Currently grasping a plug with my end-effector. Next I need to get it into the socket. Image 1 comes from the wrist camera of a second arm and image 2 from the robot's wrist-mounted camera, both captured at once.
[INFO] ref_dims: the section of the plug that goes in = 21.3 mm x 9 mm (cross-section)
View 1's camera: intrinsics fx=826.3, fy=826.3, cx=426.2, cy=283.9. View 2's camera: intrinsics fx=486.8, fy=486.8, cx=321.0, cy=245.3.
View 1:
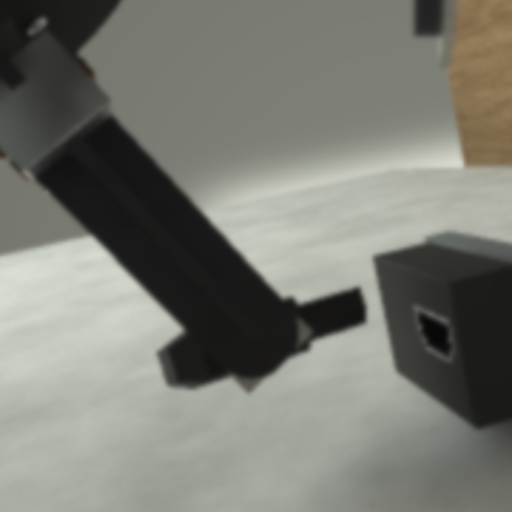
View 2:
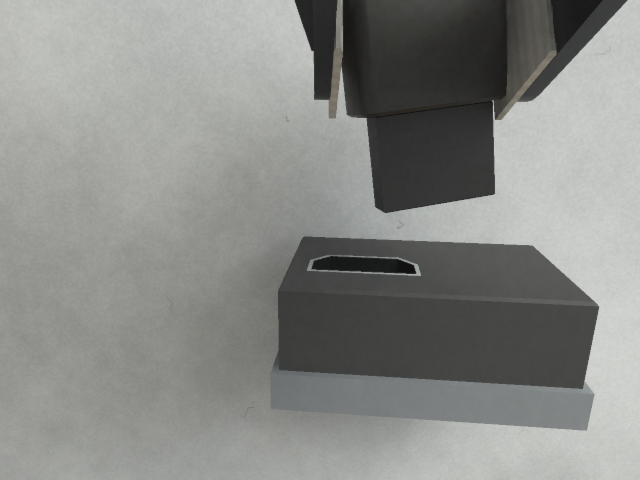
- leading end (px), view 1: [351, 309]
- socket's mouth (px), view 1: [434, 334]
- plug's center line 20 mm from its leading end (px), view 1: [277, 332]
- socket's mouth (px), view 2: [363, 264]
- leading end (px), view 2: [430, 200]
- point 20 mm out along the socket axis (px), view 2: [367, 172]
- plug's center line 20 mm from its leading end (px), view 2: [423, 89]
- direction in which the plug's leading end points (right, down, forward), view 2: [0.13, 0.95, 0.28]
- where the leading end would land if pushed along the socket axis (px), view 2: [423, 281]
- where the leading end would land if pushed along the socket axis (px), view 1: [411, 293]

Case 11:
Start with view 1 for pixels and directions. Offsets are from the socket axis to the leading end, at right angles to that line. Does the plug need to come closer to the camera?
Yes.

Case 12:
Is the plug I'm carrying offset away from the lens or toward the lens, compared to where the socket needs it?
It's offset away from the lens.

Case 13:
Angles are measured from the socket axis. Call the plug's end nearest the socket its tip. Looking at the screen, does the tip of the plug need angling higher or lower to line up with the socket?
Lower

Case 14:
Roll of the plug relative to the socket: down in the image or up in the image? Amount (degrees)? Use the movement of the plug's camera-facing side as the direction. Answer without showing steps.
16.3° up

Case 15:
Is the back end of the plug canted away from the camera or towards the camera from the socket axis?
towards

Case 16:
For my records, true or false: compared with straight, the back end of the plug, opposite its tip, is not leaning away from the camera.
True

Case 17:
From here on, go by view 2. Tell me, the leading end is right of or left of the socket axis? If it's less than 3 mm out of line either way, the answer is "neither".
right
